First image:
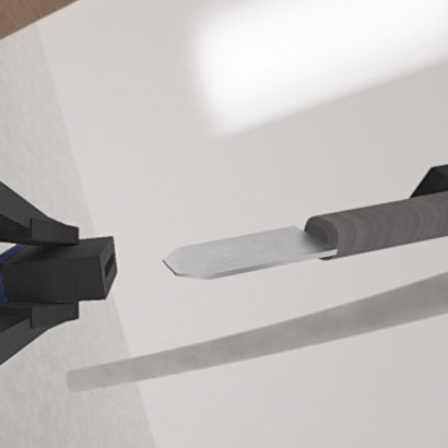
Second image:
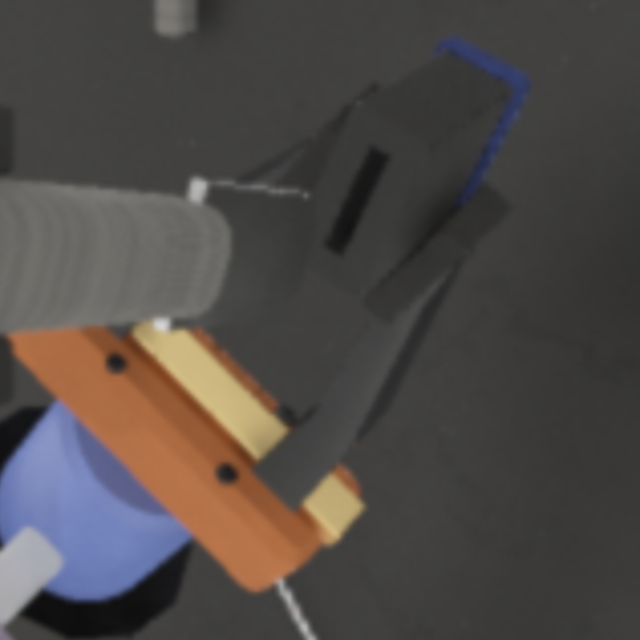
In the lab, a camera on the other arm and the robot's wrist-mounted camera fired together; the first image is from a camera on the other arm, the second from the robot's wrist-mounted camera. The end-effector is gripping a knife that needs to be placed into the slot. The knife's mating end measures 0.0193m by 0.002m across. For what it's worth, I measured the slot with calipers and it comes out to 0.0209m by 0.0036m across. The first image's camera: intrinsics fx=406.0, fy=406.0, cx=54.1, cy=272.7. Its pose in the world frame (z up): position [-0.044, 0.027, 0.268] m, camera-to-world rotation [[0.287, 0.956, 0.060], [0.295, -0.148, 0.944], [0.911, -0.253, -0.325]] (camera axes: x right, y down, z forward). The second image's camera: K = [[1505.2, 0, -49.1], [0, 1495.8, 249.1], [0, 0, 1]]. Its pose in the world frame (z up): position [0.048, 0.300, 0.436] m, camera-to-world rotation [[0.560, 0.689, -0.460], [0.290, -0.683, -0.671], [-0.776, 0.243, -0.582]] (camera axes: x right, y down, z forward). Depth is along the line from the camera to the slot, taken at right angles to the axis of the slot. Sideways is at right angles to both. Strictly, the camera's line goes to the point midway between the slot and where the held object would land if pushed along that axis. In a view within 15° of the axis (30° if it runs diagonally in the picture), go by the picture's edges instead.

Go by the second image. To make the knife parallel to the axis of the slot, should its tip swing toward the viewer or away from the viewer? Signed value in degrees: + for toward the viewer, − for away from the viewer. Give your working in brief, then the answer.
Tip at (305, 256)
50 mm back along its center line: (185, 255)
If it were straight, that would be at (116, 391)
The difference has a component of 110.4 px toward the viewer
At about 5.7 px/mm, that's 110.4 / 5.7 = 19.4 mm
Its rear end leans asin(19.4 / 50) = 23° that way, so its tip points away from the viewer
Answer: 23

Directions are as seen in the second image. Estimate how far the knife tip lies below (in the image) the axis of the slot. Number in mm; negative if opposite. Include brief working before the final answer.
Tip at (305, 256), slot at (355, 202)
Gap along the axis ≈ 18.9 mm
Pushed straight in, it lands at (363, 214)
Its miss has a component of 14.4 px toward the bottom of the picture
Scale that way ≈ 6.21 px/mm
Offset = 14.4 / 6.21 = 2.3 mm
Answer: 2.3

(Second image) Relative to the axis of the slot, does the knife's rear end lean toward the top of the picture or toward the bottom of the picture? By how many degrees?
10 degrees up

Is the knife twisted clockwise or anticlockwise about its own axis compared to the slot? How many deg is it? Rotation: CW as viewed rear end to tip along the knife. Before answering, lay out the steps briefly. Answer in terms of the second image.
Across its tip, its midline runs from (297, 286) to (314, 225)
Matched to the slot, that would run from (289, 282) to (322, 229)
So it's rolled about 16° anticlockwise
Answer: 16 degrees anticlockwise
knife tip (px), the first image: (169, 267)
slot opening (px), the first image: (109, 264)
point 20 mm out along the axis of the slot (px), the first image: (171, 259)
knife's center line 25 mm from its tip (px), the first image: (240, 253)
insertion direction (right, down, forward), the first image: [-0.95, 0.07, 0.29]
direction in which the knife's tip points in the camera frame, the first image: [-0.97, 0.18, -0.13]
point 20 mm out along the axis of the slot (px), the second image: (293, 246)
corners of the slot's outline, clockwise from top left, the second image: (370, 145), (389, 156), (341, 257), (323, 246)
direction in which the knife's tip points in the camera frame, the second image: [0.50, 0.00, 0.86]
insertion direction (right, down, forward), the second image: [0.65, -0.35, 0.67]
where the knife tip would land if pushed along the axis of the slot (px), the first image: (110, 271)

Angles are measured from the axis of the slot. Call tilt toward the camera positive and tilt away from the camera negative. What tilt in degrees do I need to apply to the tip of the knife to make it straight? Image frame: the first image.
-25°
